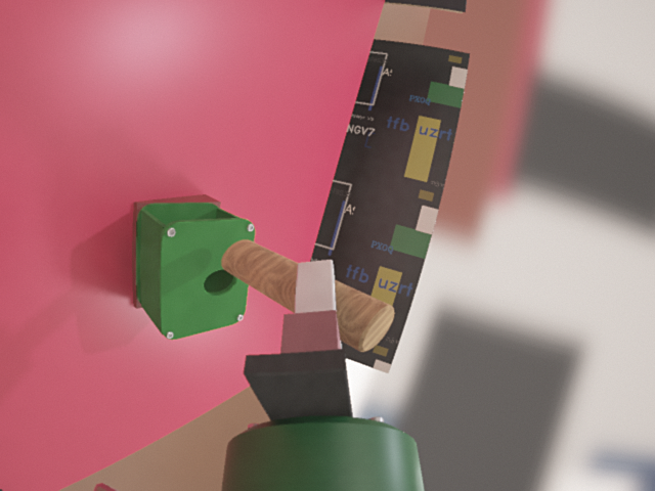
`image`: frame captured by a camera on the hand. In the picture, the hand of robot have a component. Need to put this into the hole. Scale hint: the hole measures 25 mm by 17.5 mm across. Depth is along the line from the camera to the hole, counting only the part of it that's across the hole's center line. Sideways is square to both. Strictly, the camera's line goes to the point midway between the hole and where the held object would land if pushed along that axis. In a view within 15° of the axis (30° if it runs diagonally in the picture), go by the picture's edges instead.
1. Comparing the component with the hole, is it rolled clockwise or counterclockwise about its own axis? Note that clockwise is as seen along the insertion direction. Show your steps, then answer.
Across its tip, its midline runs from [222, 264] to [251, 245]
Matched to the hole, that would run from [221, 256] to [251, 253]
So it's rolled about 27° counterclockwise
Answer: counterclockwise
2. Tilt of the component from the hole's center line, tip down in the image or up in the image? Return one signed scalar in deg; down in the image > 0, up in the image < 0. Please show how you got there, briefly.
Tip at [237, 254]
50 mm back along its center line: [293, 285]
If it were straight, that would be at [293, 288]
The difference has a component of 2.7 px up in the image
At about 2.02 px/mm, that's 2.7 / 2.02 = 1.3 mm
Its tail end leans asin(1.3 / 50) = 1° that way, so its tip points down in the image
Answer: 1
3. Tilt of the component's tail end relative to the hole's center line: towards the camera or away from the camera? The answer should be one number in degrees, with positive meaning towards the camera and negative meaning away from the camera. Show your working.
If it were straight, the component would be seen about 40° from end-on
It's seen about 39° from end-on
Its tail end leans 40 - 39 = 1° towards the camera, so its tip points away from the camera
Answer: 1
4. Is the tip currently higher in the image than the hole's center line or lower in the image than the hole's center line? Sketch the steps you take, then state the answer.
Tip at [237, 254], hole at [220, 282]
Gap along the axis ≈ 14.1 mm
Pushed straight in, it lands at [225, 247]
Its miss has a component of 31.2 px up in the image
Scale that way ≈ 1.56 px/mm
Offset = 31.2 / 1.56 = 20.0 mm
Answer: higher
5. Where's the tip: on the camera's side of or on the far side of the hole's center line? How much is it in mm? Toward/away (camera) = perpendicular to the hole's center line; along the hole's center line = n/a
13.3 mm to the camera's side
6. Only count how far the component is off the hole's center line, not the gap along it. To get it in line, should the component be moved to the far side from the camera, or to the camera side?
To the far side from the camera, 13.3 mm.
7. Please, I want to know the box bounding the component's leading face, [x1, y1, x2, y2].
[222, 241, 251, 268]
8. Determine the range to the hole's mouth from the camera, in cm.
22.0 cm
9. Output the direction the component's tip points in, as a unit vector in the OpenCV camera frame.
[-0.74, -0.28, 0.61]
